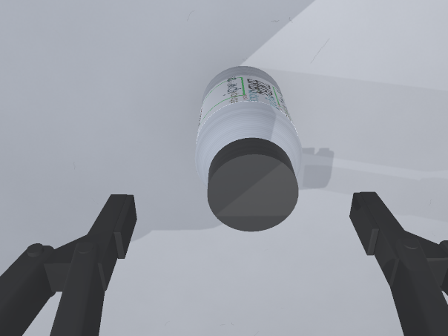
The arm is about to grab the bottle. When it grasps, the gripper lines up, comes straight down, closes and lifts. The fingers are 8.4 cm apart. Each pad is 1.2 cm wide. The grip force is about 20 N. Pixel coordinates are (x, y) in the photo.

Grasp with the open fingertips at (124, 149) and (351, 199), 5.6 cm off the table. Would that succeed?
Yes.
